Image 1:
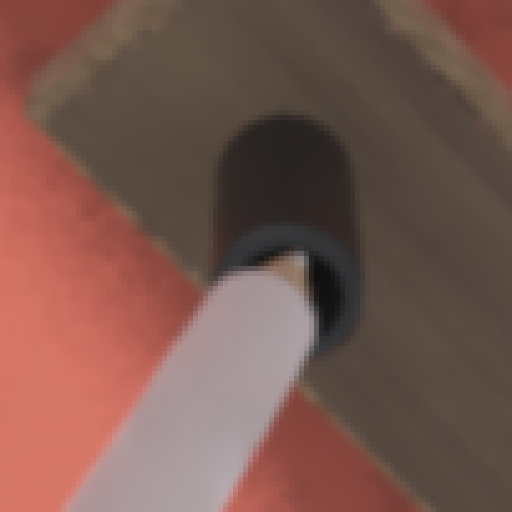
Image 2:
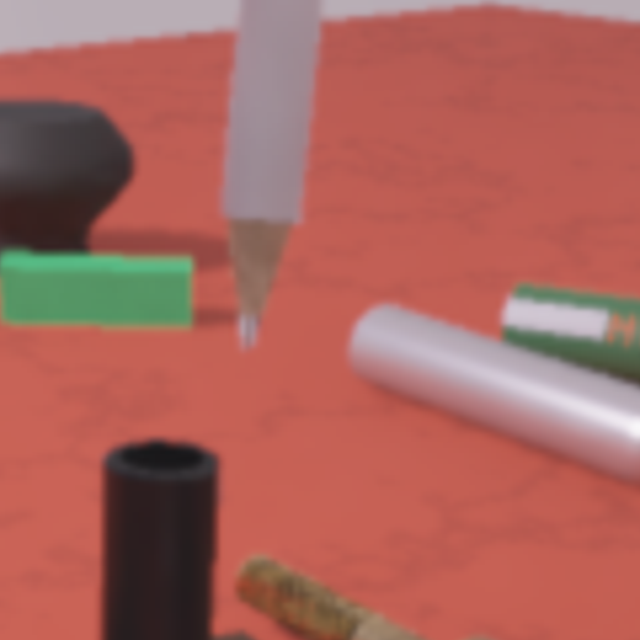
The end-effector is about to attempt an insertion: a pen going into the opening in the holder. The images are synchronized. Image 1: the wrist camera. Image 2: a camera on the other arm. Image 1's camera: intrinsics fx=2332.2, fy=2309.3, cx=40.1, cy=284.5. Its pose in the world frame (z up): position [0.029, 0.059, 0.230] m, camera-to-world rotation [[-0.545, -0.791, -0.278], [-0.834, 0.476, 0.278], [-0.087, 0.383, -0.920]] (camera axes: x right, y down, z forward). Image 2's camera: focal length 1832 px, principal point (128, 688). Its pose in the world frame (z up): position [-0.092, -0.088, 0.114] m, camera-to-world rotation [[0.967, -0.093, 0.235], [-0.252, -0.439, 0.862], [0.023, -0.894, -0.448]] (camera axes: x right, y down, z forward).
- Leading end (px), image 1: (298, 257)
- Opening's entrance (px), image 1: (287, 298)
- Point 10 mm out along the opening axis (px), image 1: (288, 345)
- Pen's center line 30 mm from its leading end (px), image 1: (199, 420)
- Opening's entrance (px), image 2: (162, 456)
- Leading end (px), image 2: (247, 349)
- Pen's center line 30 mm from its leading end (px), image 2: (276, 51)
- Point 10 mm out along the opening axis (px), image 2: (165, 368)
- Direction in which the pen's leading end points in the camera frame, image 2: [-0.08, 0.97, 0.23]
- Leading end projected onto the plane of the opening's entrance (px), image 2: (240, 468)
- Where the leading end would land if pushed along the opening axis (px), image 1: (296, 198)

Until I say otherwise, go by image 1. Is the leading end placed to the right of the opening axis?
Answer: Yes

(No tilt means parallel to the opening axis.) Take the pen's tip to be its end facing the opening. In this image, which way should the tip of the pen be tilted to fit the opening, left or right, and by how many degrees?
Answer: Left, 14 degrees

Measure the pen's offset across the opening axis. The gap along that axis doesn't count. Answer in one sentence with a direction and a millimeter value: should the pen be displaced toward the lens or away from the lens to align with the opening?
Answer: It should be displaced 9.1 mm away from the lens.

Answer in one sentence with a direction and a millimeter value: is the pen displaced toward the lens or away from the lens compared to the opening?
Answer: It is displaced 9.1 mm toward the lens.

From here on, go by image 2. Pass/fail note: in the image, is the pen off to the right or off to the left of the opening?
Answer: Off to the right

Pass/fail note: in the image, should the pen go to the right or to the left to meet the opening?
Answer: To the left
